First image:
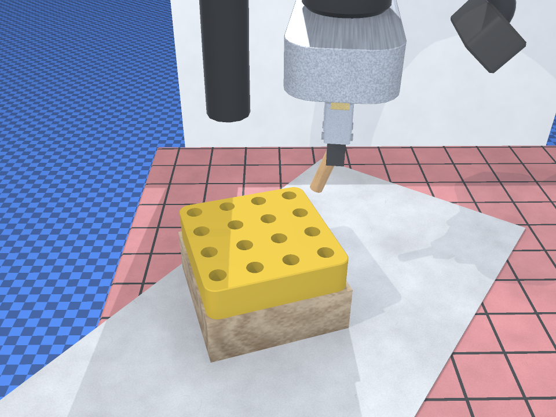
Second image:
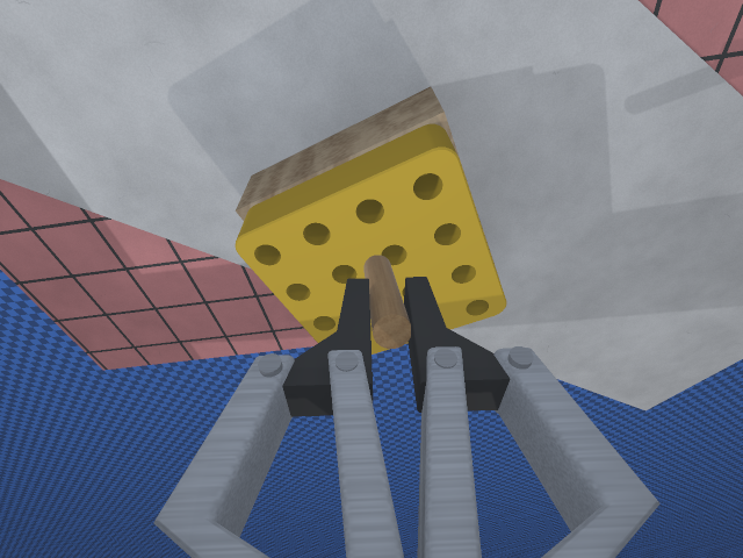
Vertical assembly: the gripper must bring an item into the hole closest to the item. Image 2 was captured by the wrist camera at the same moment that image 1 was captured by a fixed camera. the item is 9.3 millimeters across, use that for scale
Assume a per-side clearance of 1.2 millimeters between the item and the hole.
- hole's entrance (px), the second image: (370,211)
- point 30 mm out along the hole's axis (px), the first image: (313,197)
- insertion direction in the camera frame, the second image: [-0.03, -0.66, 0.75]
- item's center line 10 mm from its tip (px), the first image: (321,177)
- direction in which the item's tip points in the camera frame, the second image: [-0.07, -0.38, 0.92]
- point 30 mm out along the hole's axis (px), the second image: (372,255)

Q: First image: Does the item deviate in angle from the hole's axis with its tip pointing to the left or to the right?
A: left
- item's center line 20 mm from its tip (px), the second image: (383,292)
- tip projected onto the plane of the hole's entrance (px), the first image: (313,232)

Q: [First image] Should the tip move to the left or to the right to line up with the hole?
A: left

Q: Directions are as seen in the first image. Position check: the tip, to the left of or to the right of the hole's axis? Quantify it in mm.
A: 1.2 mm right
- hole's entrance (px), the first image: (312,231)
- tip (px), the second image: (377,267)
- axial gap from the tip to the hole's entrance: 38.2 mm

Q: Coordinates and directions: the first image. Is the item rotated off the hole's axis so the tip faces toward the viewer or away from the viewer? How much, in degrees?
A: 3.1 degrees away

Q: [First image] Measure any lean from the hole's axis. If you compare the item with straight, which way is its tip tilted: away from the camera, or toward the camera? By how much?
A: Away from the camera, 3.1 degrees
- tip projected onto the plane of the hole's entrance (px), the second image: (373,208)
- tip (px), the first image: (316,188)

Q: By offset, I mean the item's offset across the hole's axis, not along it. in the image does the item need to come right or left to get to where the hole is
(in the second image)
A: left

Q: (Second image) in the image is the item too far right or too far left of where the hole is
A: too far right
